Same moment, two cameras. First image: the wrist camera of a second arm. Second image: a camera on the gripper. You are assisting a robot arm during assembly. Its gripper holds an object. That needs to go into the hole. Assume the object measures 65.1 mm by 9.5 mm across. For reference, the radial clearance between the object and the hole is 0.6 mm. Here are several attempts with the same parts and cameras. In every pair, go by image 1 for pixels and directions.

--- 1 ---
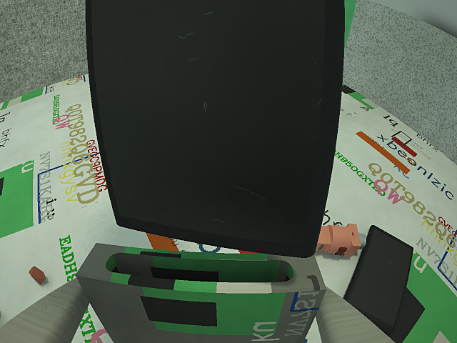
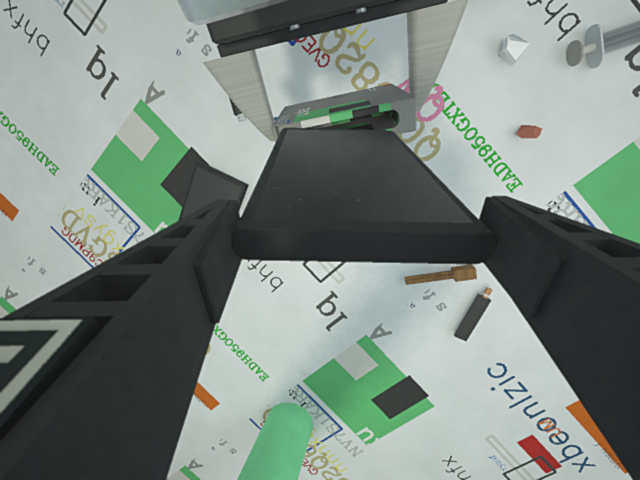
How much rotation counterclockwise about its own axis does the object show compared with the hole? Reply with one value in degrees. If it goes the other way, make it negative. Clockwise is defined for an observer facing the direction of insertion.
-13
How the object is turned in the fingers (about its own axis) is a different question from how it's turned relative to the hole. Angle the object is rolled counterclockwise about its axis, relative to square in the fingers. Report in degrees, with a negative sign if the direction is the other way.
-2
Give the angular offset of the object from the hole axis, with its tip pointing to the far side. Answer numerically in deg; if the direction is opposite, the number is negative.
1
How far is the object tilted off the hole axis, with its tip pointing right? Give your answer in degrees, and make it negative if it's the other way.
1

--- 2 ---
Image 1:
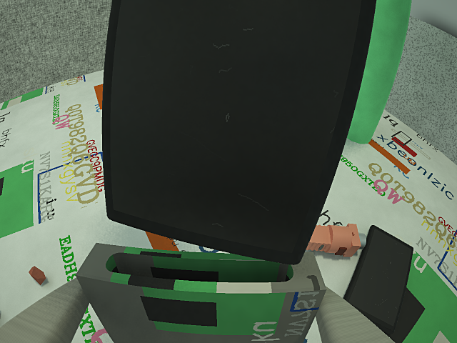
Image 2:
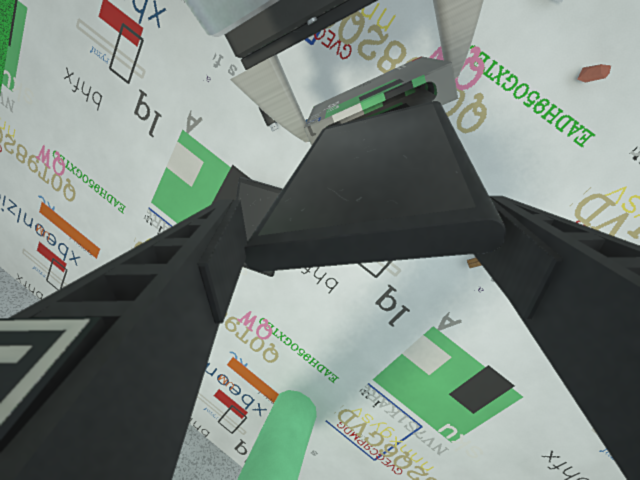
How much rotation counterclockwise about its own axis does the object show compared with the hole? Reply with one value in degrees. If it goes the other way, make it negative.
-8
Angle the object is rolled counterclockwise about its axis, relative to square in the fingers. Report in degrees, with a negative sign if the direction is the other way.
16
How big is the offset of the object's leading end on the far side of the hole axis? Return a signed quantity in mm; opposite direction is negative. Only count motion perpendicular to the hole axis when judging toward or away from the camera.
1.6
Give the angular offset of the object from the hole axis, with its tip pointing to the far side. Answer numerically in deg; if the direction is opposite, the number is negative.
2
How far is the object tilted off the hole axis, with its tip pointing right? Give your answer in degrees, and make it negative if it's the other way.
-8

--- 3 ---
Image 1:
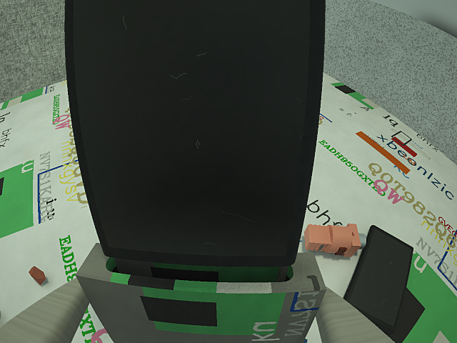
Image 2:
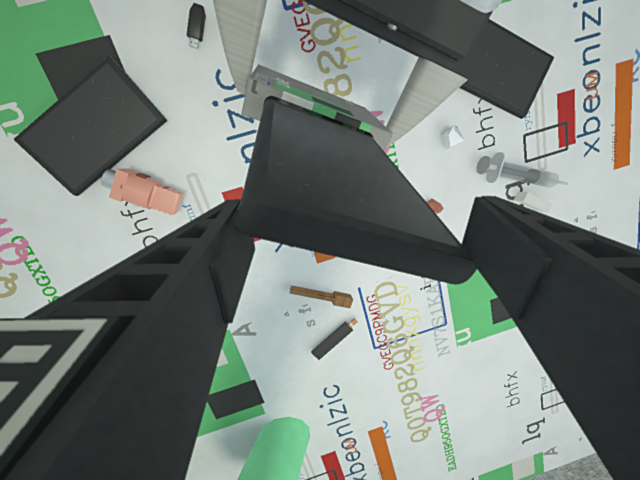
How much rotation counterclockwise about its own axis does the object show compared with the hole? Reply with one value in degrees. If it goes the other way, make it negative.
0
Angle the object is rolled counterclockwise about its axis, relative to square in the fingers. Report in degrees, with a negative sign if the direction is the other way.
-21
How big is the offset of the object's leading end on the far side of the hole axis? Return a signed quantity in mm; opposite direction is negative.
0.3
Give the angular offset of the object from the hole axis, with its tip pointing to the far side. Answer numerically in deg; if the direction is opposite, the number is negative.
0
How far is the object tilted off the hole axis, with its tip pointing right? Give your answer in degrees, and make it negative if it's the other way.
0
